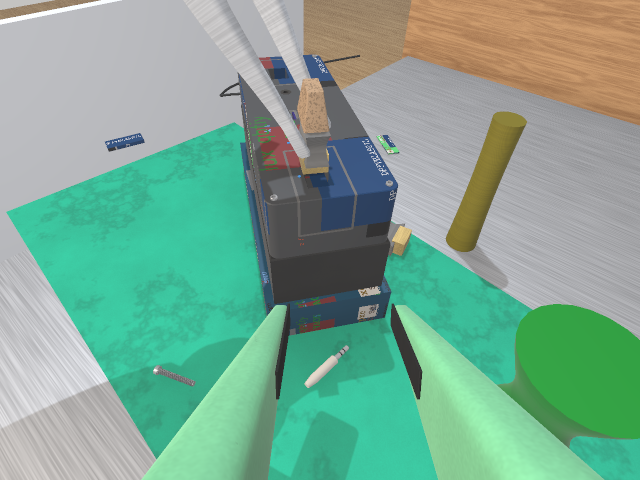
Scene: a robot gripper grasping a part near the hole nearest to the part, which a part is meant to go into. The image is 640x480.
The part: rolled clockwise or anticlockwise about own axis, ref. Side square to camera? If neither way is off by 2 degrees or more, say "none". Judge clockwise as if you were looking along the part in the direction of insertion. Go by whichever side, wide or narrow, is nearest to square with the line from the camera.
Anticlockwise
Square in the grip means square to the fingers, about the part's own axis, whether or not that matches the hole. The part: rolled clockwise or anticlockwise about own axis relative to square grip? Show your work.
Across its lower end, its midline runs from [300, 163] to [323, 161]
Square in the fingers, that would run from [301, 160] to [323, 165]
So it's rolled about 31° anticlockwise
Answer: Anticlockwise
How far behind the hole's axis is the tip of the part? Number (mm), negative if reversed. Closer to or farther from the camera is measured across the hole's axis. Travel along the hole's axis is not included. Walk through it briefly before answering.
Lower end at [312, 162], hole at [317, 174]
Gap along the axis ≈ 7.3 mm
Pushed straight in, it lands at [312, 173]
Its miss has a component of 1.5 px away from the viewer
Scale that way ≈ 0.98 px/mm
Offset = 1.5 / 0.98 = 1.5 mm
Answer: 1.5
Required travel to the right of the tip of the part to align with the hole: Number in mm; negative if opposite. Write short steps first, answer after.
Lower end at [312, 162], hole at [317, 174]
Gap along the axis ≈ 7.3 mm
Pushed straight in, it lands at [312, 173]
Its miss has a component of 5.2 px to the left
Scale that way ≈ 1.68 px/mm
Offset = 5.2 / 1.68 = 3.1 mm
Answer: 3.1
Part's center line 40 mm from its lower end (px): [312, 96]
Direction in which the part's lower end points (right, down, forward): [-0.02, 0.70, 0.71]
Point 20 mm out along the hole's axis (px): [318, 145]
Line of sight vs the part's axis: 56 degrees
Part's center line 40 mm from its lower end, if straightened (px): [313, 96]
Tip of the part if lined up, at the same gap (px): [317, 164]
